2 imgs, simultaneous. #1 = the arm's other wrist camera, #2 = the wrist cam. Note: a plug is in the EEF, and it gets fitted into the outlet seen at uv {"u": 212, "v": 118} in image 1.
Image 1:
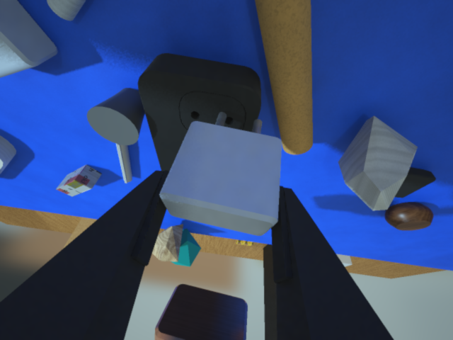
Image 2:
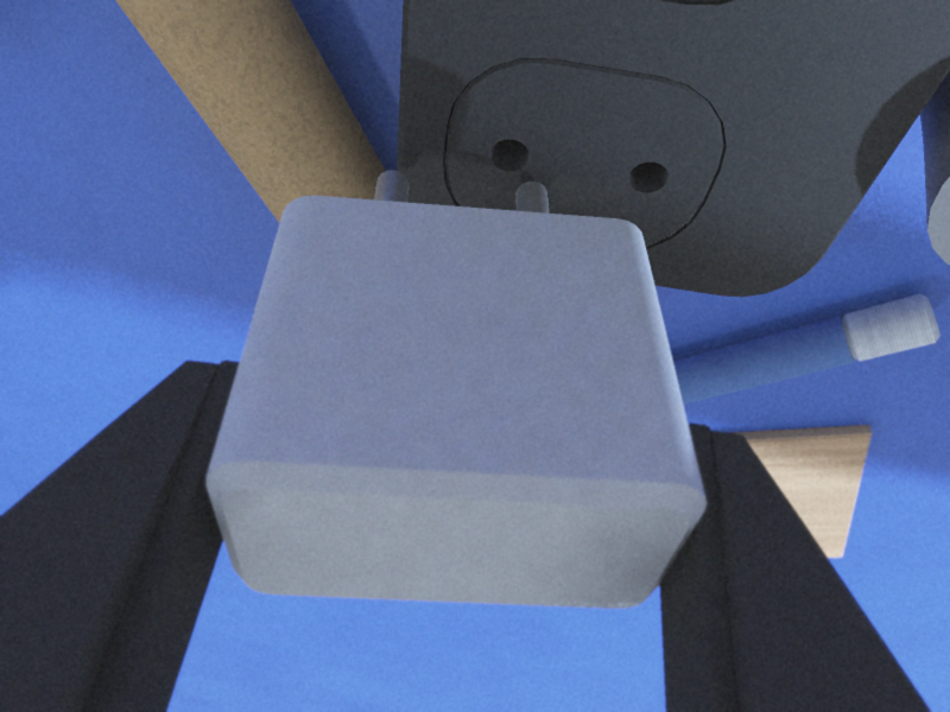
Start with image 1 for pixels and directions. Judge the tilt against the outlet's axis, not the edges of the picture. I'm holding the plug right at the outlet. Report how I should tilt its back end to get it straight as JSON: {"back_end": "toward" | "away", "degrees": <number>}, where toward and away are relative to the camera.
{"back_end": "toward", "degrees": 5}

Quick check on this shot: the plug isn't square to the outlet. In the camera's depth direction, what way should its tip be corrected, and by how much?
Away from the camera, 5°

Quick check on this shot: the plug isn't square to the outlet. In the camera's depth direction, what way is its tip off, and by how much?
Toward the camera, 5°

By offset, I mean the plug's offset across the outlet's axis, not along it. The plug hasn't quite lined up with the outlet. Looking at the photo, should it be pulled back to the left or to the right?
It should be pulled back to the left.

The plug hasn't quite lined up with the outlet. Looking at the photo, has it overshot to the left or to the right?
It has overshot to the right.

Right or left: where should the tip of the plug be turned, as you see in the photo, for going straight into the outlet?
left

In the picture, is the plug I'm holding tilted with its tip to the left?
No

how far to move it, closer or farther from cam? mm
farther, 5.0 mm
